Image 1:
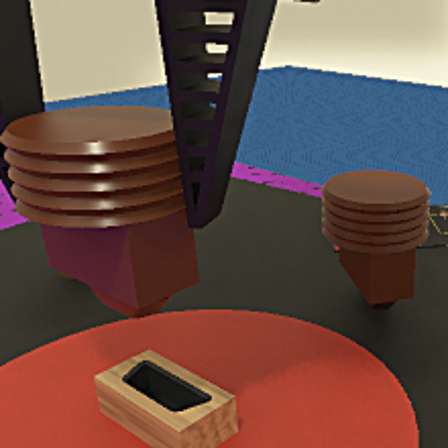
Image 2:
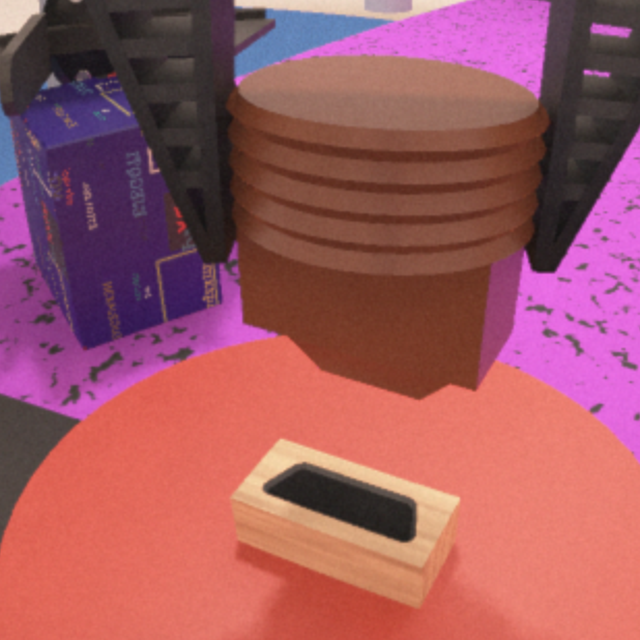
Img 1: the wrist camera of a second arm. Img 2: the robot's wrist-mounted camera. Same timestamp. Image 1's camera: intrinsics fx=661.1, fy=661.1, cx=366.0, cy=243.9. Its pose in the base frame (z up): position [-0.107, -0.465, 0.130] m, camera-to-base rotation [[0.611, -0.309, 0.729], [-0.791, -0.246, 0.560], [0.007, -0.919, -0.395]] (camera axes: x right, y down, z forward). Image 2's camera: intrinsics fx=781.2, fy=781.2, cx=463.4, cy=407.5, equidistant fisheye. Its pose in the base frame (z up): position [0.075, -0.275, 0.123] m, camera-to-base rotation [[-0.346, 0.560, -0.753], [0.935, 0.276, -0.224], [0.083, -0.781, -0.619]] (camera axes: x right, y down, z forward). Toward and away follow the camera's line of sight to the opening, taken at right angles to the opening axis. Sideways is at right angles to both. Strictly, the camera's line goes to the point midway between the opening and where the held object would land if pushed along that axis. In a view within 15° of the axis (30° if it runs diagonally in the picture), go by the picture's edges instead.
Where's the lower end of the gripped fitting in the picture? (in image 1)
[127, 306]
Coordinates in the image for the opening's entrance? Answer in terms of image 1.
[162, 386]
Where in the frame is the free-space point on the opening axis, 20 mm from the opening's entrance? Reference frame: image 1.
[154, 325]
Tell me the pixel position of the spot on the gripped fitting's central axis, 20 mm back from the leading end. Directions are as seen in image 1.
[116, 237]
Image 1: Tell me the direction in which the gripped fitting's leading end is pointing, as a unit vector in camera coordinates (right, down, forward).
[0.00, 0.92, 0.39]
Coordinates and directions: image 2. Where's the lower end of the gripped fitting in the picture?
[376, 376]
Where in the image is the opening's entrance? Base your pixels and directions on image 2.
[344, 498]
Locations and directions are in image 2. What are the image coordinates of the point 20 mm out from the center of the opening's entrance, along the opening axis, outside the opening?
[342, 416]
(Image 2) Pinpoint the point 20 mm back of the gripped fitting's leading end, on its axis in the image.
[379, 272]
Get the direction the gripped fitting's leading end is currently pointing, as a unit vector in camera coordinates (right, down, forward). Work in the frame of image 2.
[-0.09, 0.78, 0.62]
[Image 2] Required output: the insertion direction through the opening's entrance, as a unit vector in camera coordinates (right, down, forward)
[-0.08, 0.78, 0.62]
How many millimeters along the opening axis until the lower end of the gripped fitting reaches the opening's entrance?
26.7 mm
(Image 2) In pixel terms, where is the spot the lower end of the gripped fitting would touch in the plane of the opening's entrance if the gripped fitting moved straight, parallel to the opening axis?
[374, 488]
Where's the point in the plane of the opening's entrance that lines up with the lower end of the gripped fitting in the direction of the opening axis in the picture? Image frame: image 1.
[139, 389]
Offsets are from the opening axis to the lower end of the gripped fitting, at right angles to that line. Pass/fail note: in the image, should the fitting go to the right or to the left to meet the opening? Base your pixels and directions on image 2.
To the left
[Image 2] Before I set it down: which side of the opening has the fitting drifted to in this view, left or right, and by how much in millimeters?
Right, 5.7 millimeters
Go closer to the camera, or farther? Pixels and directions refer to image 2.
Closer.
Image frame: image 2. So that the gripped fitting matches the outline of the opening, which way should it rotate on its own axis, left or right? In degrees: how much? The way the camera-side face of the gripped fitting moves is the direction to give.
0.0°
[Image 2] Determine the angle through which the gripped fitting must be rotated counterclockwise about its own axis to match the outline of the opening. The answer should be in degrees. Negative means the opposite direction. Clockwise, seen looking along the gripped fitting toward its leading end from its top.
0.0
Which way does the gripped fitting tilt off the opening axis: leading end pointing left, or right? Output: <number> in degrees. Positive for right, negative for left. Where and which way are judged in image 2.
-0.3
